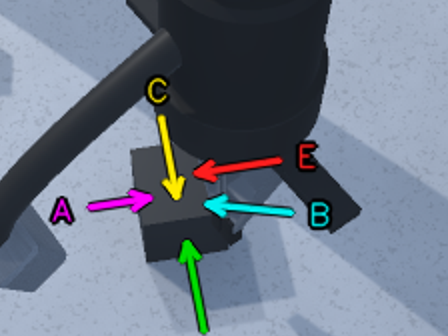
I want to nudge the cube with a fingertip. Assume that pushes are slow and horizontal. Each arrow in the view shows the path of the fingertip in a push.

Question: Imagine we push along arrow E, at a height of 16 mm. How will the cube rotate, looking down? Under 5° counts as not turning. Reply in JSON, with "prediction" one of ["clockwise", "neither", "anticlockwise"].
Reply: {"prediction": "anticlockwise"}
